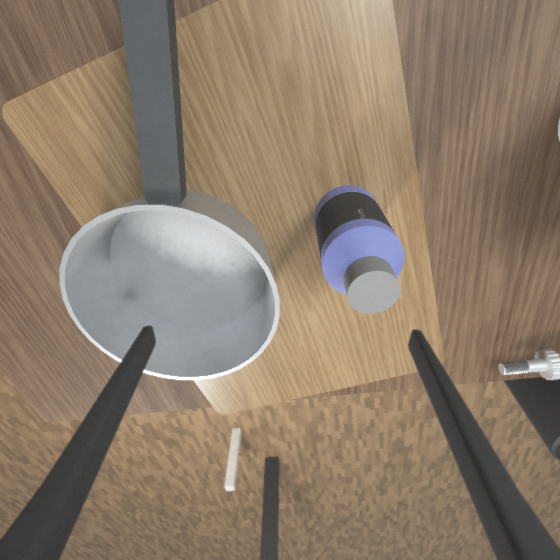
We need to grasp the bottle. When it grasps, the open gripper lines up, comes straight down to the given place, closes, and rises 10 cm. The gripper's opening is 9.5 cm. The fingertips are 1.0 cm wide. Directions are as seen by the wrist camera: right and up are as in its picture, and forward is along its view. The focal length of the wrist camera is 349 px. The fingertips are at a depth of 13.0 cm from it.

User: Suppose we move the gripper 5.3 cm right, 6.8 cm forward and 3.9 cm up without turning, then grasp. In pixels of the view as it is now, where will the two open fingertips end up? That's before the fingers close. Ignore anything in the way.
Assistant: [290, 245] and [458, 248]

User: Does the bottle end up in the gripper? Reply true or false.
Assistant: false

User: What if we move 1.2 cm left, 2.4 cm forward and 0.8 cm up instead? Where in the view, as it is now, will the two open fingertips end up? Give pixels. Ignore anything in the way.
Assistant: [147, 308] and [362, 311]

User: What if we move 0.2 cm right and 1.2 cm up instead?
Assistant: [160, 300] and [416, 303]

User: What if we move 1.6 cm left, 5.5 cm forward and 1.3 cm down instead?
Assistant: [161, 341] and [340, 344]
